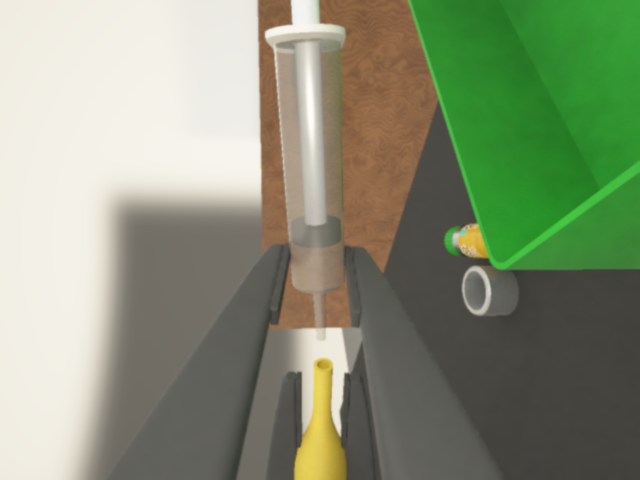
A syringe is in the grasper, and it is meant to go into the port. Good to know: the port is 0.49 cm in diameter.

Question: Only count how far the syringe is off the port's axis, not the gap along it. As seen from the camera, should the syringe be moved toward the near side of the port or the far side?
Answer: near
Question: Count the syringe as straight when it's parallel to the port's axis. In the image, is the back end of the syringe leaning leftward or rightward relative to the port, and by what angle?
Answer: Leftward, 3.4°
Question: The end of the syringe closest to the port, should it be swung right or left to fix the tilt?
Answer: It should be swung left.
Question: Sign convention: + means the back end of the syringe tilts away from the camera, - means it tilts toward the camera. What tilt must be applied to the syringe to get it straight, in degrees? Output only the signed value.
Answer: -3.0
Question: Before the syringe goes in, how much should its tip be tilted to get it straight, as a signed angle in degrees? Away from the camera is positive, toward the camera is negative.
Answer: +3.0°
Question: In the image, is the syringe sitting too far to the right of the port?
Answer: No
